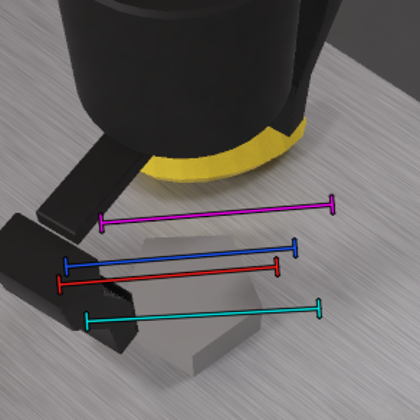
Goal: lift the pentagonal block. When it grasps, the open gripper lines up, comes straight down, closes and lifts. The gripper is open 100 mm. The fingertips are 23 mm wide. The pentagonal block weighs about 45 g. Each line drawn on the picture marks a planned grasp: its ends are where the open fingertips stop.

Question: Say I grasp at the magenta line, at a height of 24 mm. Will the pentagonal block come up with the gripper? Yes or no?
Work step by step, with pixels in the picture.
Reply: Open fingertips: (101, 223) and (332, 204)
Way in: clear.
Between the pads: nothing. They close 3 mm short of it.
Answer: No
